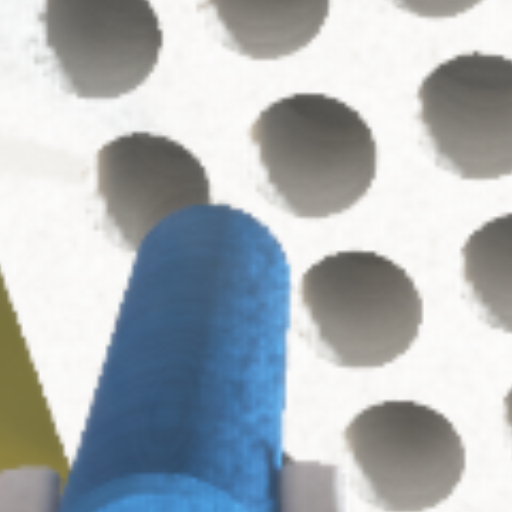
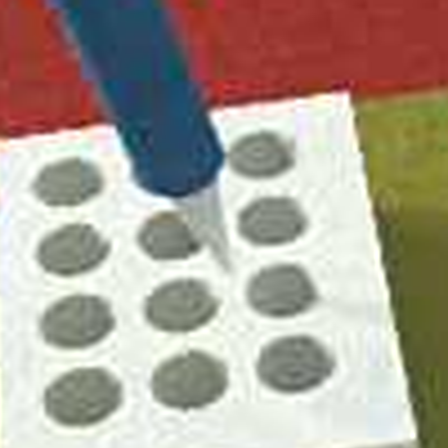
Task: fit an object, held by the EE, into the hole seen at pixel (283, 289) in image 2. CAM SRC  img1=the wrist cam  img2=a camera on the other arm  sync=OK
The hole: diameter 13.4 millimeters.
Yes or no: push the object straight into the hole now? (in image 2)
No. Swing the object's tail end 8° right and 7° to the far side, pivoting on its tip. Shift the object 8.2 mm right and 2.1 mm to the near side. Then guide it straight in.
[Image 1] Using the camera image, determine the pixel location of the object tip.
(223, 210)
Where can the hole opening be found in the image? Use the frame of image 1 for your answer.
(146, 194)
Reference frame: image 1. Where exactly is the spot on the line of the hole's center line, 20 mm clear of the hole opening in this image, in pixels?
(113, 274)
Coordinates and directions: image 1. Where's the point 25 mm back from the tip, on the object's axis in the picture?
(212, 272)
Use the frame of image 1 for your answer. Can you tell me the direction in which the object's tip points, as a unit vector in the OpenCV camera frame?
[0.01, -0.25, 0.97]
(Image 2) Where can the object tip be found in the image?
(229, 270)
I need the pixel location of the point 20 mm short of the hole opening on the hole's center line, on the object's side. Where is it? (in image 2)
(266, 201)
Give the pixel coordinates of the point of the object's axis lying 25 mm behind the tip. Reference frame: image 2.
(186, 175)
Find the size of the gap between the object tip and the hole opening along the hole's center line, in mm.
4.6
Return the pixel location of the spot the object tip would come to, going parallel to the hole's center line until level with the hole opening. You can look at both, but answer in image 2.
(234, 289)
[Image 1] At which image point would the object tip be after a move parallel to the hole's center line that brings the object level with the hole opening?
(229, 193)
